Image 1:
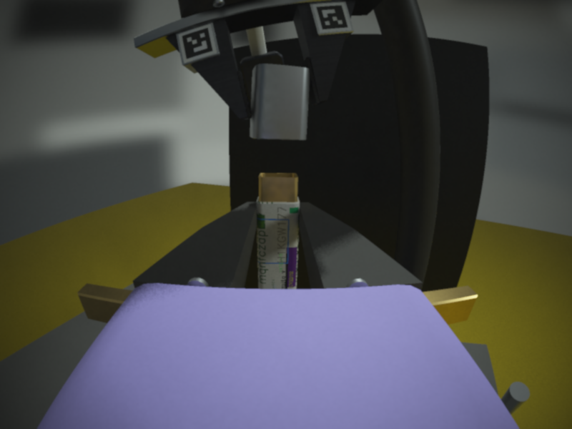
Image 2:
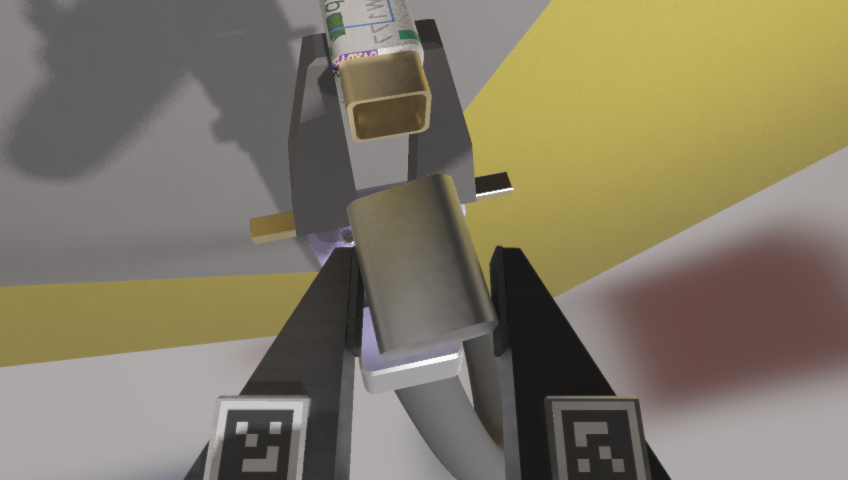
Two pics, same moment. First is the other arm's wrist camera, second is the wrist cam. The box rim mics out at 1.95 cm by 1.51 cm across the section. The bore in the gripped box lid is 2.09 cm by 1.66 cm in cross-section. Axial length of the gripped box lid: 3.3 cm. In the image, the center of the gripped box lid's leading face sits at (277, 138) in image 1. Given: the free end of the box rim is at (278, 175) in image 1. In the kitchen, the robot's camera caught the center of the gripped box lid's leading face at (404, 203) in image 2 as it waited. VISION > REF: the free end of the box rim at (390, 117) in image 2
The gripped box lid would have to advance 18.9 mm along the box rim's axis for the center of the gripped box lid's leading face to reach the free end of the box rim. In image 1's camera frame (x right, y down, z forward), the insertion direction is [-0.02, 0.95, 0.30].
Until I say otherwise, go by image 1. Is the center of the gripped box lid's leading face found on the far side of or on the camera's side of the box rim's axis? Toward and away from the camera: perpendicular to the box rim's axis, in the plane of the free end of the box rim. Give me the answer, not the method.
camera's side

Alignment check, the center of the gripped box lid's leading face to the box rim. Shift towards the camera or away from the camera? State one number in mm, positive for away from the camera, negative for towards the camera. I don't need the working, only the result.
7.7

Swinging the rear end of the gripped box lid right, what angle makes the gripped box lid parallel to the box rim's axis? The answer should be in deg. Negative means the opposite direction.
-2

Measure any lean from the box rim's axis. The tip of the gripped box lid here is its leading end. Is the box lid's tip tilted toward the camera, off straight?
No.

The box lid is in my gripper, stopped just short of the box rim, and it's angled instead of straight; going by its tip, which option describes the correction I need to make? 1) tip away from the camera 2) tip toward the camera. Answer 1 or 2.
2

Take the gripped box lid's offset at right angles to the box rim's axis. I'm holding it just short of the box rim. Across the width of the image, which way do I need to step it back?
To the right.

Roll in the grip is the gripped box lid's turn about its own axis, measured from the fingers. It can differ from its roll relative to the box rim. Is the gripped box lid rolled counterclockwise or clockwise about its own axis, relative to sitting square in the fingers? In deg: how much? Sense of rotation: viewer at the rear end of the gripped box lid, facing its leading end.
counterclockwise, 9 degrees

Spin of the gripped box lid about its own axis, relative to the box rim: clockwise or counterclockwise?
counterclockwise

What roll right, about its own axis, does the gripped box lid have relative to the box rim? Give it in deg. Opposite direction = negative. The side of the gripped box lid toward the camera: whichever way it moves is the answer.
13

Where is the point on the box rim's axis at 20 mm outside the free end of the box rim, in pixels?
(278, 135)

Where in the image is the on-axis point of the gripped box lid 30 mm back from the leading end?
(280, 75)

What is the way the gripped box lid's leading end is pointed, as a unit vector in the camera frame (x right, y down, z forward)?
[-0.05, 0.94, 0.34]

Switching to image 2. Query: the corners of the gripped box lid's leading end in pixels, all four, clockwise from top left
(340, 202), (449, 167), (458, 203), (366, 232)

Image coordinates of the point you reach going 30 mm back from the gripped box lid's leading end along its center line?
(438, 327)

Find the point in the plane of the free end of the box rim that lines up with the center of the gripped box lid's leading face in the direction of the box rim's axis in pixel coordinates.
(388, 138)

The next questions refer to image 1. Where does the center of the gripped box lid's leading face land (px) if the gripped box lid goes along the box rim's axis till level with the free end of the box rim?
(276, 177)

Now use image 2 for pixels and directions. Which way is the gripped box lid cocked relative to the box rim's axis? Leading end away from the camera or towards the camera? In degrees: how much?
towards, 3 degrees

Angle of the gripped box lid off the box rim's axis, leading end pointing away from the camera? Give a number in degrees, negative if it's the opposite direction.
-3

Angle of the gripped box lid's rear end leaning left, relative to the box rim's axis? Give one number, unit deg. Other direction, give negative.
-1
